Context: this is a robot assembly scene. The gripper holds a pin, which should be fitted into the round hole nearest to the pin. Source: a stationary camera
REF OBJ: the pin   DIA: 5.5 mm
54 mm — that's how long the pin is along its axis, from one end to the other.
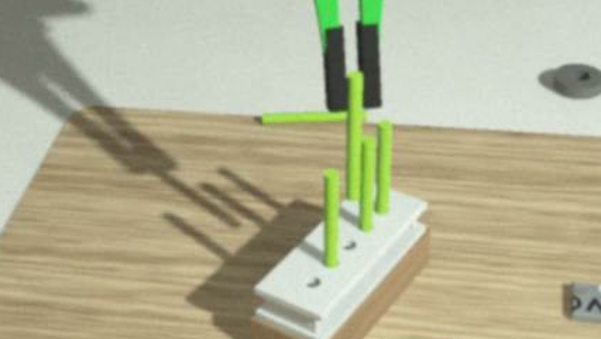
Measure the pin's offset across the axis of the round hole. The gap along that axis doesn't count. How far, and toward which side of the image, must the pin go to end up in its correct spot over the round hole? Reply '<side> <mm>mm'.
left 1mm

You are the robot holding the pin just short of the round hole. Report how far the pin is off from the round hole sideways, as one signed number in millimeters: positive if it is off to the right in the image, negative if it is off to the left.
+1 mm

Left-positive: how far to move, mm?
1 mm

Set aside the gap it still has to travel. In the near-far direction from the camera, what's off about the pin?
It's too far from the camera.
